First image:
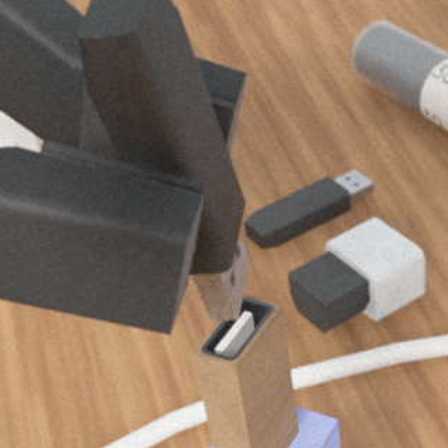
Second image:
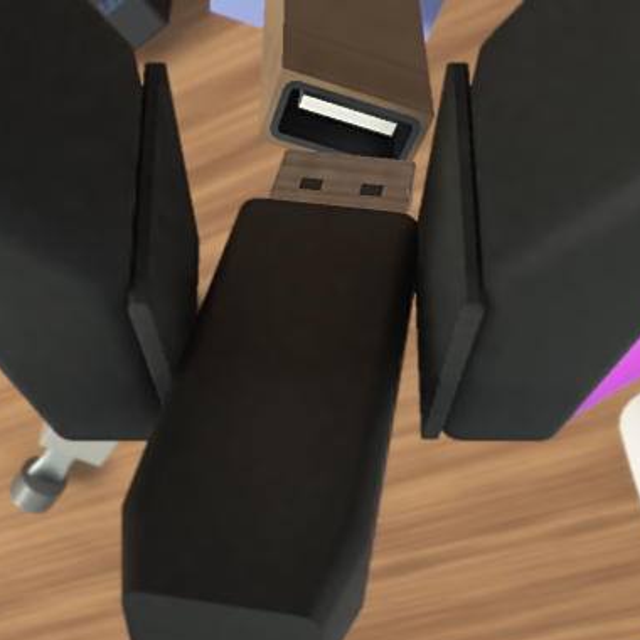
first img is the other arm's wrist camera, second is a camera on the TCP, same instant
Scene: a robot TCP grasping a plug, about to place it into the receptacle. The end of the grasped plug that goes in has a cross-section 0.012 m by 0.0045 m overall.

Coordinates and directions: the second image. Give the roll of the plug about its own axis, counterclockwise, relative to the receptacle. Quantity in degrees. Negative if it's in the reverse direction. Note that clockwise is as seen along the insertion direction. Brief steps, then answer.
Across its leading end, its midline runs from [285, 169] to [414, 182]
Matched to the receptacle, that would run from [289, 150] to [408, 201]
So it's rolled about 19° counterclockwise
Final answer: 19
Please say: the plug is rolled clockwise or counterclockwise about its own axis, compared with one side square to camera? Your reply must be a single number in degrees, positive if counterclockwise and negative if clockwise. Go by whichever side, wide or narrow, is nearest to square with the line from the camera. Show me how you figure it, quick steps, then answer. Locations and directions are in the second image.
Across its leading end, its midline runs from [285, 169] to [414, 182]
Square to the camera, that would run from [286, 158] to [411, 194]
So it's rolled about 11° counterclockwise
Final answer: 11
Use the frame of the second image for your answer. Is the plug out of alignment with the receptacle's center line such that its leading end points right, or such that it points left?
right
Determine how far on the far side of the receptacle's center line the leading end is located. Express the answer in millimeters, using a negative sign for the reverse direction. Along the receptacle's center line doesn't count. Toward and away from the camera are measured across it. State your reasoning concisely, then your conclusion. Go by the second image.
The second image: leading end at [349, 176], receptacle at [345, 128]
The first image: leading end at [230, 290], receptacle at [238, 328]
Let g be the gap along the axis, d the offset away from the second image's camera, and s the offset to the right in the second image
s ≈ 0.2 mm
In the second image it looks 4.2 mm out along the axis: 0.55 g + 0.83 d = 4.2
In the first image it looks 6.0 mm out along the axis: 0.75 g - 0.15 d + 0.65 s = 6.0
Solving: g = 7.8 mm, d = -0.1 mm
Final answer: -0.1
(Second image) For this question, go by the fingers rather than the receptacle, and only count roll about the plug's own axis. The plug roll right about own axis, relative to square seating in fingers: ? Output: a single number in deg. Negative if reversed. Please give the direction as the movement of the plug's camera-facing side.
0
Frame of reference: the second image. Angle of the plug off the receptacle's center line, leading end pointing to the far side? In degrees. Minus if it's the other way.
6
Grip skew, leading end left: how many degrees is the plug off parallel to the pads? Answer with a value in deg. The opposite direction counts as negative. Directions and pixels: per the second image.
-10
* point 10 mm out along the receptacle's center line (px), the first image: [229, 280]
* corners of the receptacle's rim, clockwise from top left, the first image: [243, 300], [270, 308], [232, 358], [204, 349]
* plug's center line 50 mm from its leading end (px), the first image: [119, 13]
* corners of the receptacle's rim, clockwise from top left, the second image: [292, 86], [415, 125], [394, 167], [275, 131]
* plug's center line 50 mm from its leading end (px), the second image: [227, 623]
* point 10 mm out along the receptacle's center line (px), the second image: [347, 192]
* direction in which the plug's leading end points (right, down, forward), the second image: [0.17, -0.73, 0.66]
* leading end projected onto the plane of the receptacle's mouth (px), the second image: [347, 126]
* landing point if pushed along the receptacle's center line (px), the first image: [237, 327]
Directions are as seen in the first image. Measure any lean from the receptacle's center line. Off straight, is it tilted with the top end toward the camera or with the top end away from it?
Top toward
